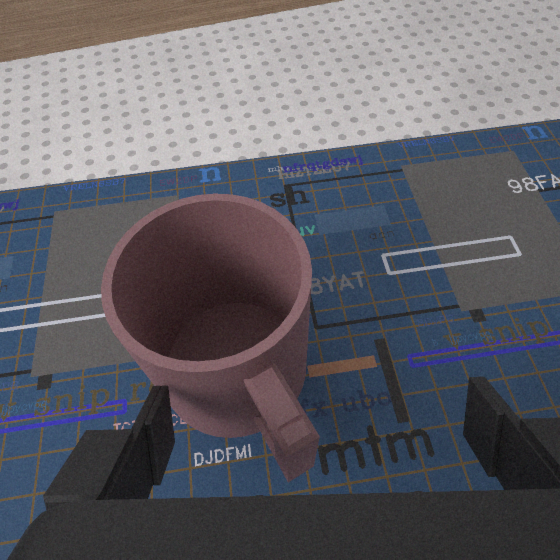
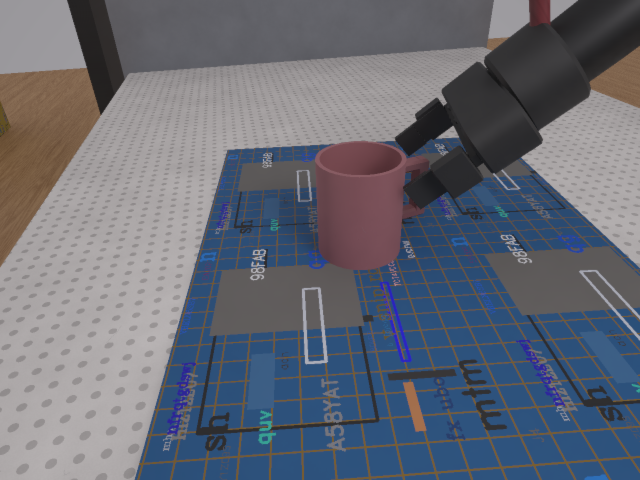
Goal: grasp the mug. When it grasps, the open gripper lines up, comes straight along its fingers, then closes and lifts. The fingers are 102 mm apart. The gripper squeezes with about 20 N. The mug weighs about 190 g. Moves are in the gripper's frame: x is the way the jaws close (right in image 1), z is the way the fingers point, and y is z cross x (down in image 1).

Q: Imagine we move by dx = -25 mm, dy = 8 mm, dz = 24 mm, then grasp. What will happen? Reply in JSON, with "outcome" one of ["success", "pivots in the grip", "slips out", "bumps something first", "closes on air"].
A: {"outcome": "success"}
